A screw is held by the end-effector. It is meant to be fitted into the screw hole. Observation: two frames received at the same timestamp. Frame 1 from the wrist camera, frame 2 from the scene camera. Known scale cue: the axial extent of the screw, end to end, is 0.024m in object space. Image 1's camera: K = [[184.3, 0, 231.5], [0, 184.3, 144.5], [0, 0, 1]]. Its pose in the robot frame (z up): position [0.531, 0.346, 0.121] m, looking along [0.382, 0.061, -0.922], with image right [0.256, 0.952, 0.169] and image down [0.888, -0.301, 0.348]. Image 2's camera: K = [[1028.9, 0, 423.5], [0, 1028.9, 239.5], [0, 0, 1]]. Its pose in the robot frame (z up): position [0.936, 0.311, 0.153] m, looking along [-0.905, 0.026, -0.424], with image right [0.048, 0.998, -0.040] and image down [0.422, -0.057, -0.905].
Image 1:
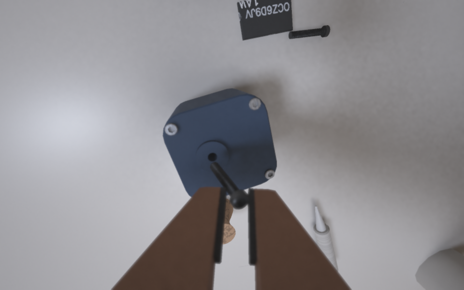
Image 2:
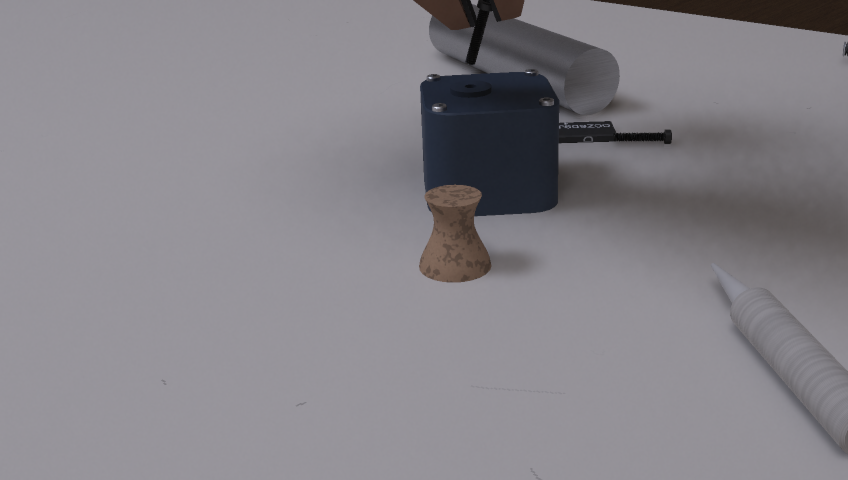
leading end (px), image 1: x=214, y=165
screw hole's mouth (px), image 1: x=212, y=157
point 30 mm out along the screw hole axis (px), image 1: x=219, y=195
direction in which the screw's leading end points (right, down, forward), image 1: [-0.45, -0.39, 0.81]
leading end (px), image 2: x=470, y=62
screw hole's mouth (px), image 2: x=470, y=86
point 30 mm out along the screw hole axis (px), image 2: x=468, y=5
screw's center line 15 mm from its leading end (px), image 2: x=480, y=24
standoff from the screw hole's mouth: 9.0 mm
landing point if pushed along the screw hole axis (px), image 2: x=470, y=86
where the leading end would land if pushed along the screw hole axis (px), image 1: x=212, y=157

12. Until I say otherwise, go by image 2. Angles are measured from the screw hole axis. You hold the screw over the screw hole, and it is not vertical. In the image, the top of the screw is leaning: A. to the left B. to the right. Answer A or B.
B

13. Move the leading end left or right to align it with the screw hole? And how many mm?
0.0 mm

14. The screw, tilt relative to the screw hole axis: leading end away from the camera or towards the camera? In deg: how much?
away, 8°
